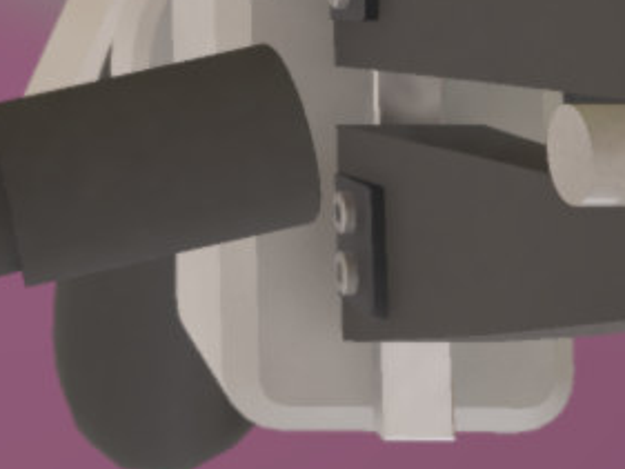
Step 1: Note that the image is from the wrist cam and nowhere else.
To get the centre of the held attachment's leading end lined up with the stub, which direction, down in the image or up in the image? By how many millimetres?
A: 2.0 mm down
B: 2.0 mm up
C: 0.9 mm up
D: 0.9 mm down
A
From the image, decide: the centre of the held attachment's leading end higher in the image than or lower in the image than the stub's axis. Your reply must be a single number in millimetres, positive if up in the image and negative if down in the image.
2.0
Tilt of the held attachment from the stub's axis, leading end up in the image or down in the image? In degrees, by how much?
Up, 12.3°
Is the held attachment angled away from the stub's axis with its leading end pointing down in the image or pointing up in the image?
Up
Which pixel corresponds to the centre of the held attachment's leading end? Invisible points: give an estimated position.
[289, 131]
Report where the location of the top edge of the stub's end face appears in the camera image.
[565, 104]
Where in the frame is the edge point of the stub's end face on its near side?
[592, 154]
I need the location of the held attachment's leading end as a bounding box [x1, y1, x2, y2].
[259, 42, 322, 222]
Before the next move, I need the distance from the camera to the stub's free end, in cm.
13.0 cm
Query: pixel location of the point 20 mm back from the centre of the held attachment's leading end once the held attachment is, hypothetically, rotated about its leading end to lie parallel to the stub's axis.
[49, 131]
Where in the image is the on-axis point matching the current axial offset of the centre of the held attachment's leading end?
[290, 155]
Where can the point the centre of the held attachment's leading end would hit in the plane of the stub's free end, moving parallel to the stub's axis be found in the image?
[567, 130]
